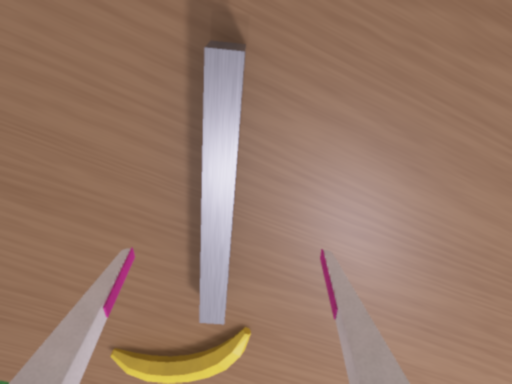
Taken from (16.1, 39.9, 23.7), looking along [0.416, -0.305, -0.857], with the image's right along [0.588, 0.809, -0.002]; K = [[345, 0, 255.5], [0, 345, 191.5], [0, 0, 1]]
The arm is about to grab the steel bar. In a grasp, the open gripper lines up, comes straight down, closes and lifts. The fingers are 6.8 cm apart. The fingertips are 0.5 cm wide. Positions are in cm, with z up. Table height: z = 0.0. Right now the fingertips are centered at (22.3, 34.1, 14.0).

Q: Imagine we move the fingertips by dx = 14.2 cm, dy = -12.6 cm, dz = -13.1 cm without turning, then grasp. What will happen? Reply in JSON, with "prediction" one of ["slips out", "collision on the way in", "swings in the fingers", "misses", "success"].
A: {"prediction": "misses"}

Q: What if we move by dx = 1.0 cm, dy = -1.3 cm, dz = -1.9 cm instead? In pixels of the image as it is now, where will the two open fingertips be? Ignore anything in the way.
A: (142, 251) and (298, 252)

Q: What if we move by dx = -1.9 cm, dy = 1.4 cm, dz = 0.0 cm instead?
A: (121, 198) and (327, 199)
